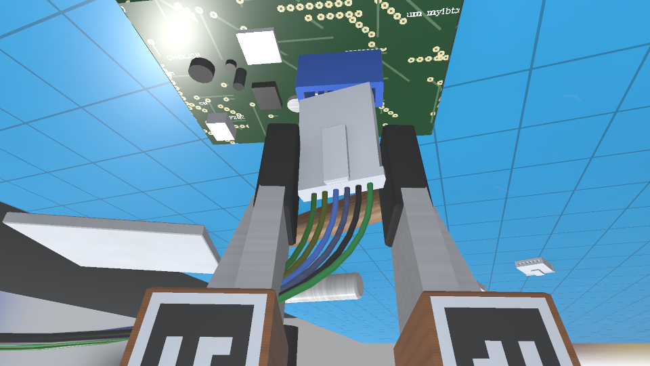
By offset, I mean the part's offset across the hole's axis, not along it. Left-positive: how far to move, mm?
-1 mm

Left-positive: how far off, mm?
1 mm

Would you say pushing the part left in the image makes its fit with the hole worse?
Yes

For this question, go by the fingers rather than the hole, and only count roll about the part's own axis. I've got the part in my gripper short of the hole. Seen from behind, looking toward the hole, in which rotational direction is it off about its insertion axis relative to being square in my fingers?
Counter-clockwise

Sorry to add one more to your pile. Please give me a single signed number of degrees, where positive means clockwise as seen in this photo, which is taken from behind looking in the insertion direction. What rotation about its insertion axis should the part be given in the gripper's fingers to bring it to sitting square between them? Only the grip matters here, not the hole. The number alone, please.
19

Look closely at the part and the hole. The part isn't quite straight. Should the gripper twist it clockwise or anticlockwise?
clockwise

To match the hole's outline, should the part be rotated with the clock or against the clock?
with

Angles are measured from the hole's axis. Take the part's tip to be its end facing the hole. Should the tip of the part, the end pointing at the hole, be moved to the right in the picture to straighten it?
Yes

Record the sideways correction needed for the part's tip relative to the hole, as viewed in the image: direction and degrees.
Right, 3°

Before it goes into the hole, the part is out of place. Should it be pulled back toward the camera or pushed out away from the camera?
Pushed out
